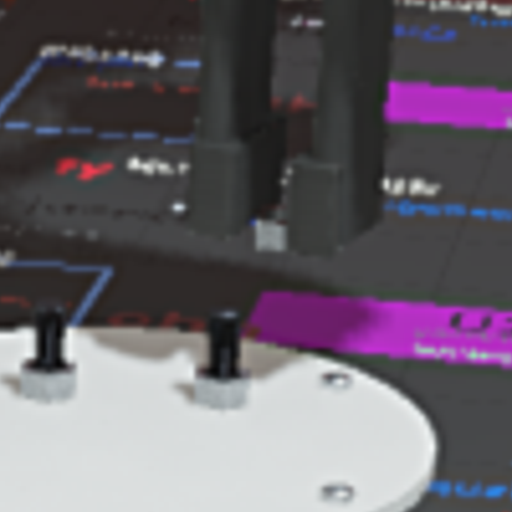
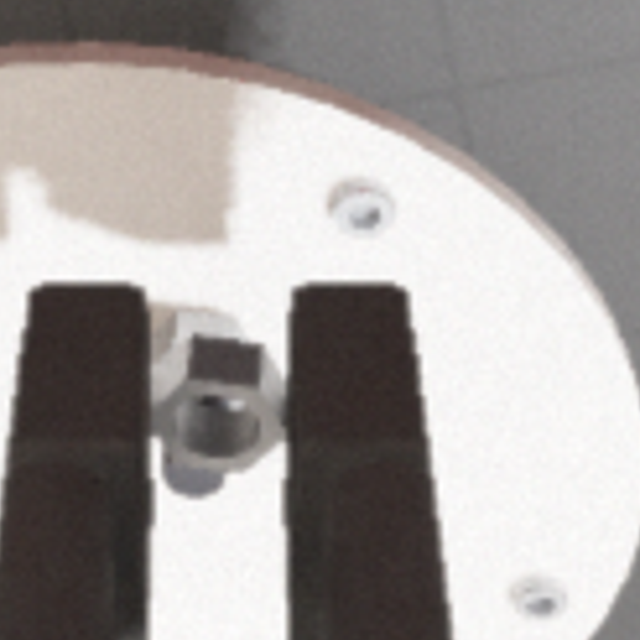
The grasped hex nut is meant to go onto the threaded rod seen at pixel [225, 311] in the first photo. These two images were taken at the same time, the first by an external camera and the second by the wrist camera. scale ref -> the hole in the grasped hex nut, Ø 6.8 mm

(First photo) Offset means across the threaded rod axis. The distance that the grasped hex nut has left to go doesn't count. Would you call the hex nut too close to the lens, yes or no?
No
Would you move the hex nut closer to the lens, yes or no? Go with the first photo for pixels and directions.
Yes
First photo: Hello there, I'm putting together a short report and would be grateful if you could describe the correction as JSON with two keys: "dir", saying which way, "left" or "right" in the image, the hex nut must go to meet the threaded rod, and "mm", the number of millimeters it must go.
{"dir": "left", "mm": 10}
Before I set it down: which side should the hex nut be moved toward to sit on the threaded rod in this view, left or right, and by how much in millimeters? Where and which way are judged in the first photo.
Left, 10 millimeters
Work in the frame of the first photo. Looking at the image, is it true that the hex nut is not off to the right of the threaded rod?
No
